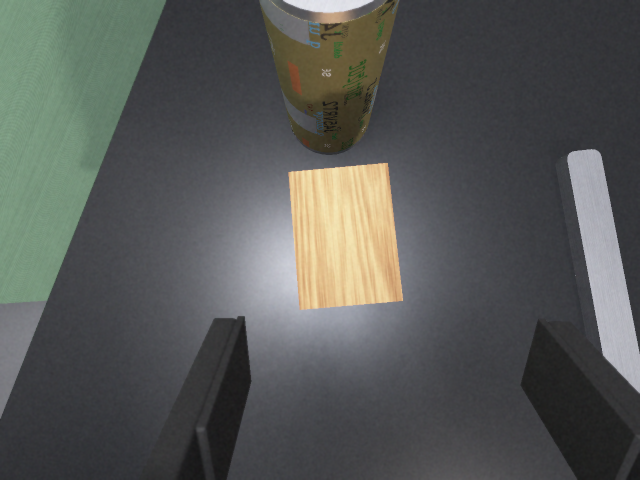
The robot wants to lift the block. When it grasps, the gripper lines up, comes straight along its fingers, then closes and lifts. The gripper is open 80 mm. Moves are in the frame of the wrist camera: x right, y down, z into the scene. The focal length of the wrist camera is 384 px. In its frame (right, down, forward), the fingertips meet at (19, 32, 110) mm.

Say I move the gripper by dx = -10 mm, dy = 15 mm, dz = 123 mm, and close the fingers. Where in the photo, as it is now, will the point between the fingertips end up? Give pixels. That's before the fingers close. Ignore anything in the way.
(334, 316)

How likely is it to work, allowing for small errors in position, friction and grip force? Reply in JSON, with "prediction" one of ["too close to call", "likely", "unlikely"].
{"prediction": "unlikely"}
